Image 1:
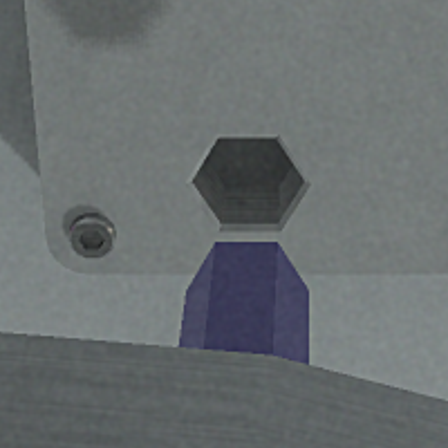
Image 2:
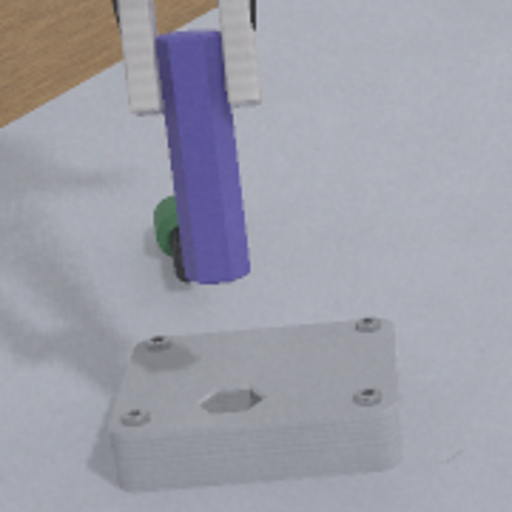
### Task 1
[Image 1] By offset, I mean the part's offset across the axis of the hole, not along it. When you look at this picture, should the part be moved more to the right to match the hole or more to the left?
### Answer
left
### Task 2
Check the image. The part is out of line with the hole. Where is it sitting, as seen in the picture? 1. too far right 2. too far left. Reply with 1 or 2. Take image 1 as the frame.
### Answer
1
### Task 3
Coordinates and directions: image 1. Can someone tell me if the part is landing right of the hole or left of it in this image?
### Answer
It's landing right of it.
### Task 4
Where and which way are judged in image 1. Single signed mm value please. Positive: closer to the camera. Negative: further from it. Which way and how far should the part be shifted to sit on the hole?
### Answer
-1.3
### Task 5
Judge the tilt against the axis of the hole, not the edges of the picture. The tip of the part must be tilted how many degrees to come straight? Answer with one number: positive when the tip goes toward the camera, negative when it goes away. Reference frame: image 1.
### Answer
+6°
